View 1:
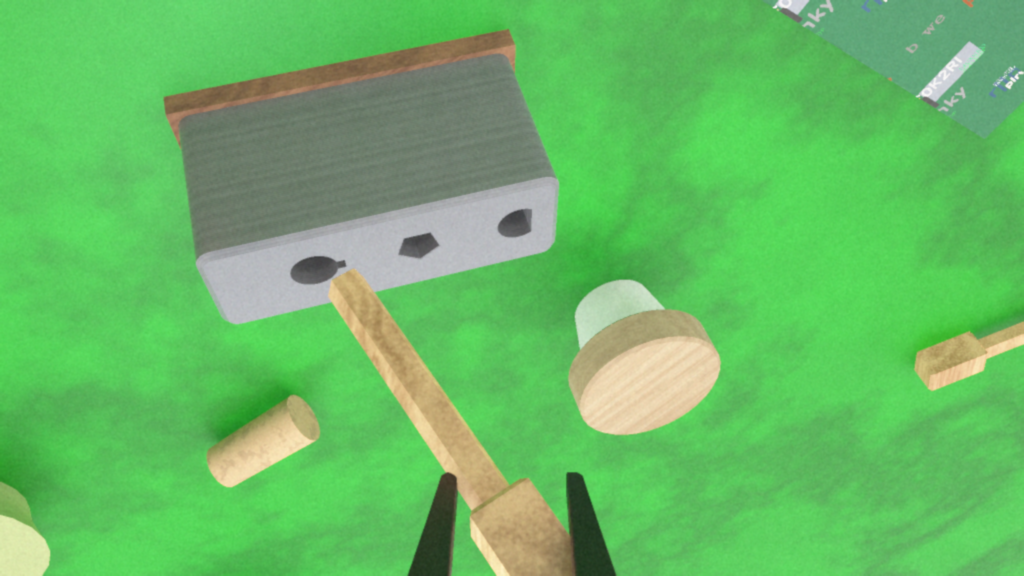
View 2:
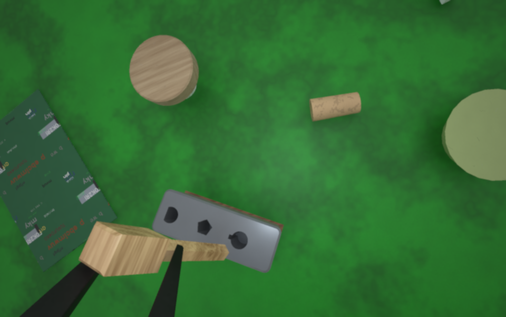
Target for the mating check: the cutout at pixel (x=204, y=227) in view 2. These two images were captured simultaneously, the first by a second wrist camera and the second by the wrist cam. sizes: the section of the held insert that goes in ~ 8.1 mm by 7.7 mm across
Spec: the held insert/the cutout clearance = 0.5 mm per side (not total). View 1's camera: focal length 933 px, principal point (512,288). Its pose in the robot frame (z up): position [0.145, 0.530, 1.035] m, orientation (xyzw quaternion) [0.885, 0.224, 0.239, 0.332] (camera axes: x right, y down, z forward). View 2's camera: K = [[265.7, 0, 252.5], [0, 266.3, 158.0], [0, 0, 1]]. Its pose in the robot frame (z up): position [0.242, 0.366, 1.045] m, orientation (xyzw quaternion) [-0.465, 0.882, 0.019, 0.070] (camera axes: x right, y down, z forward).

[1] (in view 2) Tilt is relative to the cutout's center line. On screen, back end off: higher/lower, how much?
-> Higher, 7.8°

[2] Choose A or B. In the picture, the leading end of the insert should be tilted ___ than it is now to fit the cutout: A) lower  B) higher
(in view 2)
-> B

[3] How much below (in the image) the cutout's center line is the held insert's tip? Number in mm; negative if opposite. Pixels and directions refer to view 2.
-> 12.7

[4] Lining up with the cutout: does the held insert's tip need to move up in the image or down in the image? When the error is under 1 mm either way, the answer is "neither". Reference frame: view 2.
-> up

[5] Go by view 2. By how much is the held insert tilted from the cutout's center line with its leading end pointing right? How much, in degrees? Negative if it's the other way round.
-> 16.4

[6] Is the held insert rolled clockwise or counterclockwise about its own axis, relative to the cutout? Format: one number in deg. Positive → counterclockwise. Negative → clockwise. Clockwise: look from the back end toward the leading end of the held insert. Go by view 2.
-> 0.0

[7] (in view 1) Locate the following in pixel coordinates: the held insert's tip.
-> (344,282)

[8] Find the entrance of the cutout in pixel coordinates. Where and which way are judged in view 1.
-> (418,246)

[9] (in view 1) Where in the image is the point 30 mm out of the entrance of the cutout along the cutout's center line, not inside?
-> (453,365)

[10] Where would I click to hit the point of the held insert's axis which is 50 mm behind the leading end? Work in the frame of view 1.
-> (483,484)

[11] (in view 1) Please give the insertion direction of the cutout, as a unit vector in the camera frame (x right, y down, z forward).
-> [-0.28, -0.81, 0.52]

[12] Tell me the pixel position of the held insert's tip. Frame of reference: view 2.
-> (222,252)

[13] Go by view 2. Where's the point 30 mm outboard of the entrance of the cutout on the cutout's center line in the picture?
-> (187,230)

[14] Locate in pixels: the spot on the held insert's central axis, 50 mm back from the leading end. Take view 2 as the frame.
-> (161,249)

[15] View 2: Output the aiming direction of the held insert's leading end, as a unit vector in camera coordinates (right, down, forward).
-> [0.36, 0.33, 0.87]

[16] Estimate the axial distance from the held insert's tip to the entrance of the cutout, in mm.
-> 10.0 mm

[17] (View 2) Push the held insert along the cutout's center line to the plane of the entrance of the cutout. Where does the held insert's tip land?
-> (225,250)

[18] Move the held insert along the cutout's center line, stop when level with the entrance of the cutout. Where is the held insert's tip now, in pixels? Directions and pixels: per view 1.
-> (335,243)

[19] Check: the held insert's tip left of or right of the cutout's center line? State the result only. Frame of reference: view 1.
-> left

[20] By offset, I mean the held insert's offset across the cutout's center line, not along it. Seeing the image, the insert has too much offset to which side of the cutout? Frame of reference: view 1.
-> The left
